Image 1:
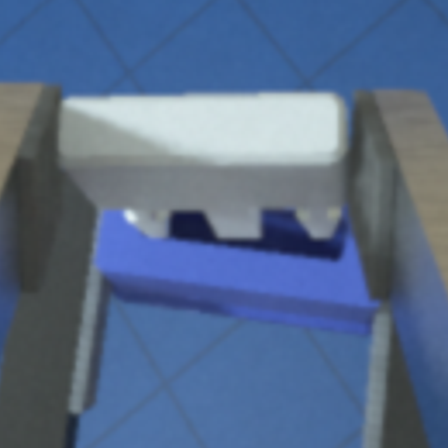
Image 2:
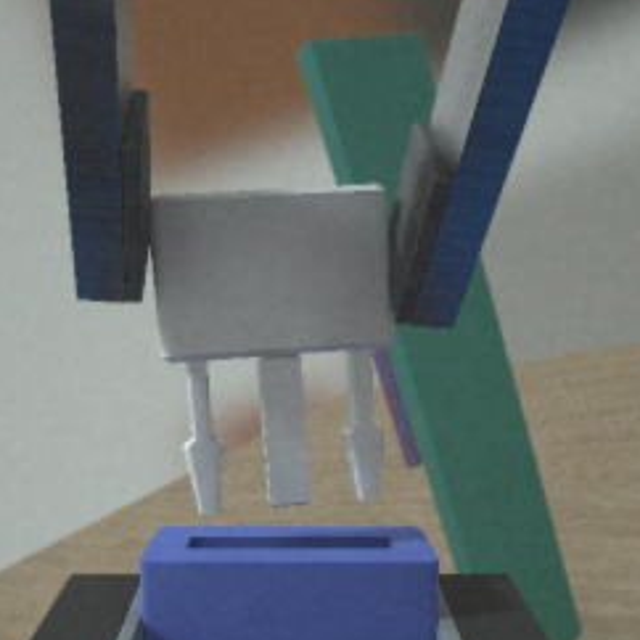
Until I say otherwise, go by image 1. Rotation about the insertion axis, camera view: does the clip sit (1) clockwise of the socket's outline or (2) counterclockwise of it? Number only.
2
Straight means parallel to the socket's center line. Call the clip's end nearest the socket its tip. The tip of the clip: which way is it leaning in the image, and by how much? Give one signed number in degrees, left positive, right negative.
-4°
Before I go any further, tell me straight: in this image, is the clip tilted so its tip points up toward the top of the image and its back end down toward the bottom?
No
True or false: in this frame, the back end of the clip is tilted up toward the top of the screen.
True
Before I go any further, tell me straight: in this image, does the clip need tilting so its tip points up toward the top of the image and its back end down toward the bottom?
Yes
